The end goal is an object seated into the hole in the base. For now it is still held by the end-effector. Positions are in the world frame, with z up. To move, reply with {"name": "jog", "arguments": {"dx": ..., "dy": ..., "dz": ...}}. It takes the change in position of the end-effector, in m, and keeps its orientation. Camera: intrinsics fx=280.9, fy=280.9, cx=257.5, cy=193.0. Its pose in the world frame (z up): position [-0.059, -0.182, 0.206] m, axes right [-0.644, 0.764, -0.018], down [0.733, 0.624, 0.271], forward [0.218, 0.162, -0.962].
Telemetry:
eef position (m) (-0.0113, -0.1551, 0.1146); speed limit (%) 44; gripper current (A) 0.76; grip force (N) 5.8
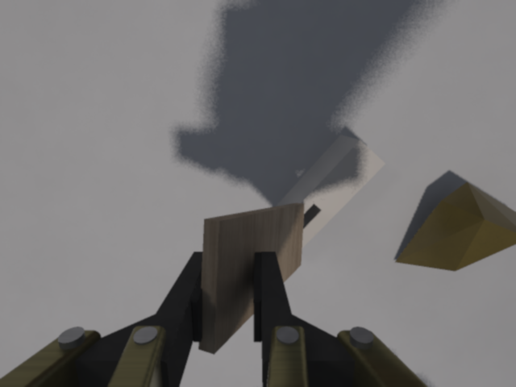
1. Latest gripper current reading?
0.76 A

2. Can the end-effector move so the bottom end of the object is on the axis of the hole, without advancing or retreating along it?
{"name": "jog", "arguments": {"dx": 0.0002, "dy": -0.0004, "dz": 0.0000}}
